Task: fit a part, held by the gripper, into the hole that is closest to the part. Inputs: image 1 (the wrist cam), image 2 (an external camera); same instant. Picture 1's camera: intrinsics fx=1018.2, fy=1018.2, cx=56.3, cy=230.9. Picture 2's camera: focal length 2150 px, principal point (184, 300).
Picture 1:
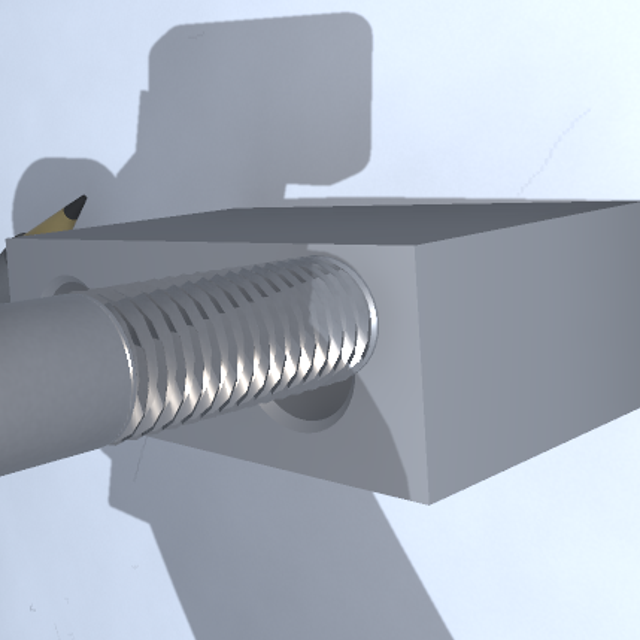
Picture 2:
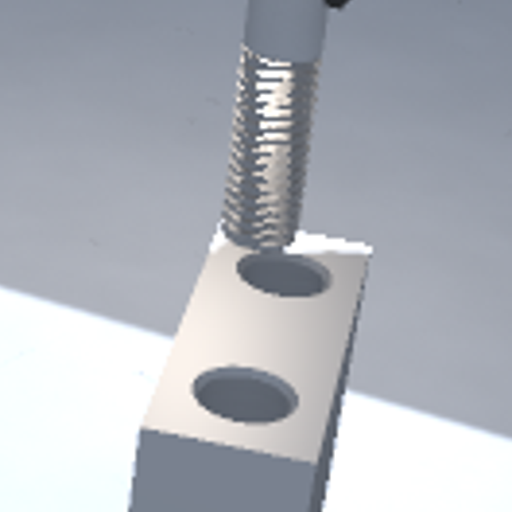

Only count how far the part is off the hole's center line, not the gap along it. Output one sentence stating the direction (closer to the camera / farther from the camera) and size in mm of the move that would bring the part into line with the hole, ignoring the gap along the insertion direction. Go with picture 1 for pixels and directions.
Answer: Move it 12.3 mm farther from the camera.
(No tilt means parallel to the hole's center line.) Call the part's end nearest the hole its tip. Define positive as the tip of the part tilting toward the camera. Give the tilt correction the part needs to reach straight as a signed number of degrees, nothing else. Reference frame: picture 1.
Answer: 2
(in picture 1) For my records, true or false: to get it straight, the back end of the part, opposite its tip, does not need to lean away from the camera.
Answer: False
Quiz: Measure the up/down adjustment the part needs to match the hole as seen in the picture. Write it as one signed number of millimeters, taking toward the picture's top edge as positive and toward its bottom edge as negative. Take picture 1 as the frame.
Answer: -5.3 mm
